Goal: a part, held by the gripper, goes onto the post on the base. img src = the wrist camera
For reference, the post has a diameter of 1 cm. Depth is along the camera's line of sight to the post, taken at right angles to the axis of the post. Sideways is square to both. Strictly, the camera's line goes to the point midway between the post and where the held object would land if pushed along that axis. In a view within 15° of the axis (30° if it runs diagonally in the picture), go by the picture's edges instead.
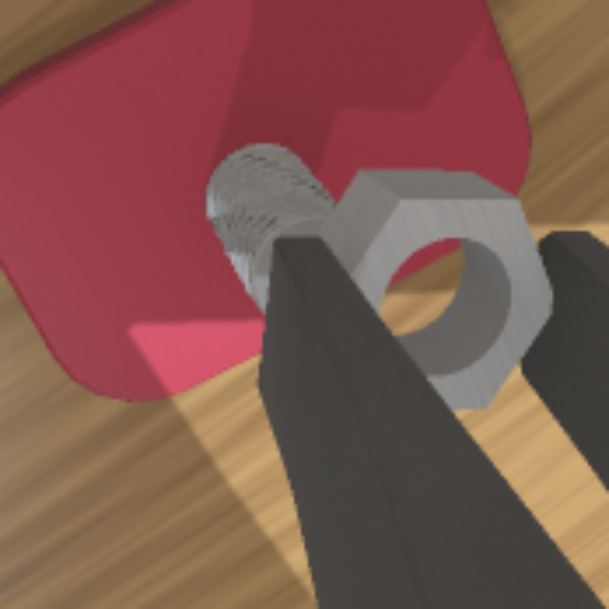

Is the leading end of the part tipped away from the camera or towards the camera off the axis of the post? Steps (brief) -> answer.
If it were straight, the part would be seen about 32° from end-on
It's seen about 29° from end-on
Its back end leans 32 - 29 = 3° towards the camera, so its leading end points away from the camera
Answer: away
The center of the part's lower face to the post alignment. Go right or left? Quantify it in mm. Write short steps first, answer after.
Leading end at (402, 271), post at (310, 273)
Gap along the axis ≈ 2.2 mm
Pushed straight on, it lands at (393, 259)
Its miss has a component of 75.0 px right
Scale that way ≈ 12.86 px/mm
Offset = 75.0 / 12.86 = 5.8 mm
Answer: 5.8 mm left
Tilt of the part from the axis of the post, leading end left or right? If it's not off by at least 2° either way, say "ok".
left
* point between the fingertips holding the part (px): (421, 301)
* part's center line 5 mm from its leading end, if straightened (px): (424, 299)
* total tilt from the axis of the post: 7°
